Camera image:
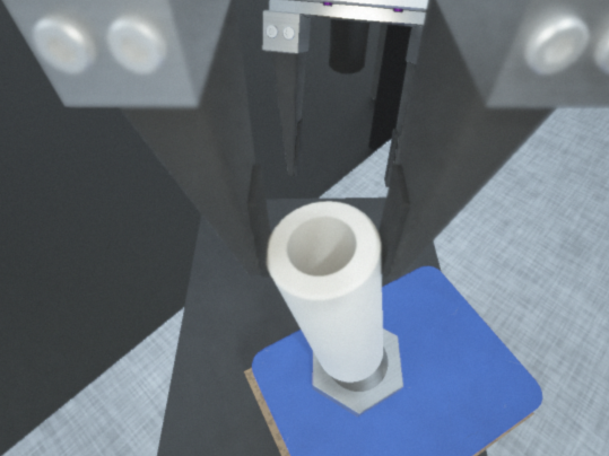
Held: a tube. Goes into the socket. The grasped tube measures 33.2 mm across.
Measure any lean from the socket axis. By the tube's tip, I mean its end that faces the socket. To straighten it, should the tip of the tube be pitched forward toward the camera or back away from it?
The tip should be pitched forward toward the camera.
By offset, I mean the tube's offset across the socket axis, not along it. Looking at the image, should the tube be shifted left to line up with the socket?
No
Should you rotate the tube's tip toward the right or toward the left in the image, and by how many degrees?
Toward the left, 8.4°
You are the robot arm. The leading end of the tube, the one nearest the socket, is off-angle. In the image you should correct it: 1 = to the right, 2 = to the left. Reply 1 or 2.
2
